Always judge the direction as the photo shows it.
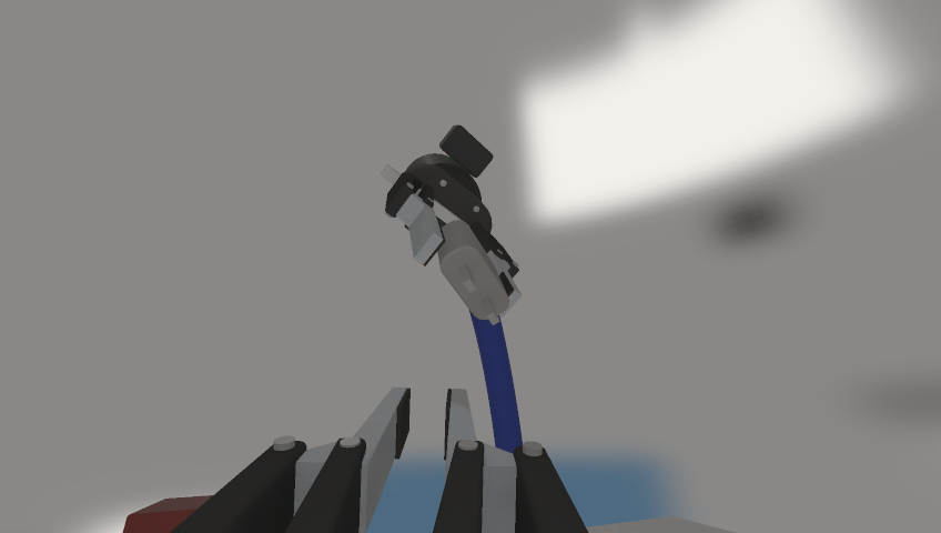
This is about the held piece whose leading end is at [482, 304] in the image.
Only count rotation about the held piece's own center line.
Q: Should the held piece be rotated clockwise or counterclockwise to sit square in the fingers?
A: counterclockwise
